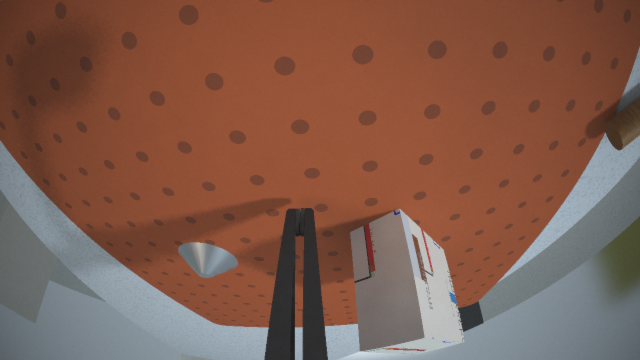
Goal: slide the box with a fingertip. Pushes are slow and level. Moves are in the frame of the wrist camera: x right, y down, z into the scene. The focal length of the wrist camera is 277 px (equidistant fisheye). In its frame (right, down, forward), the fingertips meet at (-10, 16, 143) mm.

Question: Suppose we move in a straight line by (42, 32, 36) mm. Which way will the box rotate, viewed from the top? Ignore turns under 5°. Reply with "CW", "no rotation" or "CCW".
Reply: CCW

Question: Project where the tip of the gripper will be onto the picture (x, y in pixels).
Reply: (367, 252)

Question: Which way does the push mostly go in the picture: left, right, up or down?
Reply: right
